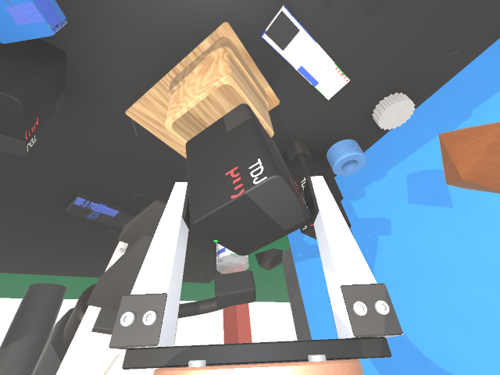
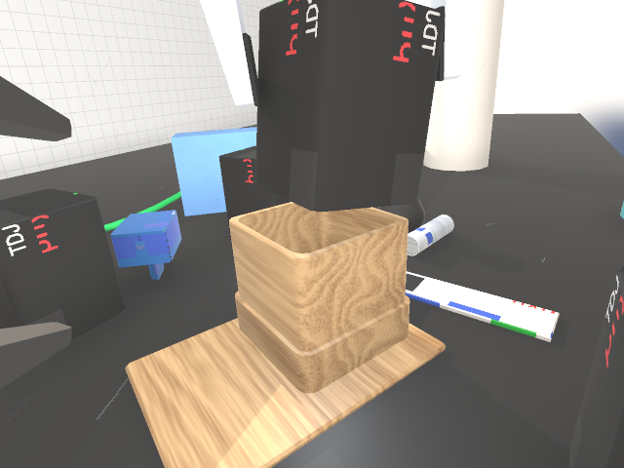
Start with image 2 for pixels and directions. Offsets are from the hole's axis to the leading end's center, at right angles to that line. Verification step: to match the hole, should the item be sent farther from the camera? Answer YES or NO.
YES
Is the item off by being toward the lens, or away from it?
Toward the lens, 5.1 mm.
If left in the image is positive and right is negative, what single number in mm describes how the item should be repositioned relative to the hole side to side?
+7.7 mm
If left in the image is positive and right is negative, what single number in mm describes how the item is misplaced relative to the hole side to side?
-7.7 mm
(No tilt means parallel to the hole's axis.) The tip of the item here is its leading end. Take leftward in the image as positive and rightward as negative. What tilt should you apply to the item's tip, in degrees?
-6.6°
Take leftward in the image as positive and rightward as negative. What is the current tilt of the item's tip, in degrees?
6.6°
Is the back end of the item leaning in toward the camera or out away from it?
away
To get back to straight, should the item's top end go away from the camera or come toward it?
Toward
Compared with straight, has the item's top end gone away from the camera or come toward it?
Away
